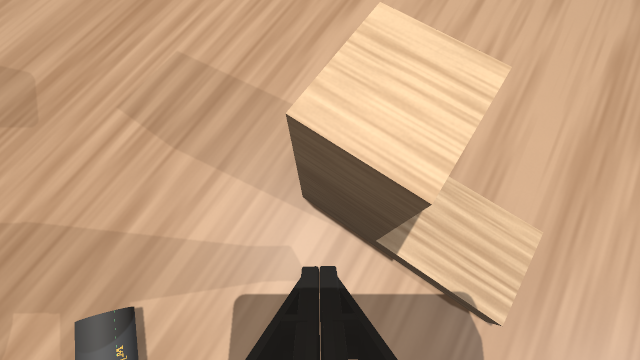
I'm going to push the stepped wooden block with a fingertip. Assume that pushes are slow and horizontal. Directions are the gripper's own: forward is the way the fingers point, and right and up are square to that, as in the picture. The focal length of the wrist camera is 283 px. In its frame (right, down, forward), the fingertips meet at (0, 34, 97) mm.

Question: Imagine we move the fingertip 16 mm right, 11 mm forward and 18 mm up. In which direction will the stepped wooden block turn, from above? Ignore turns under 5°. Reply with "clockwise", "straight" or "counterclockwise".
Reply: straight
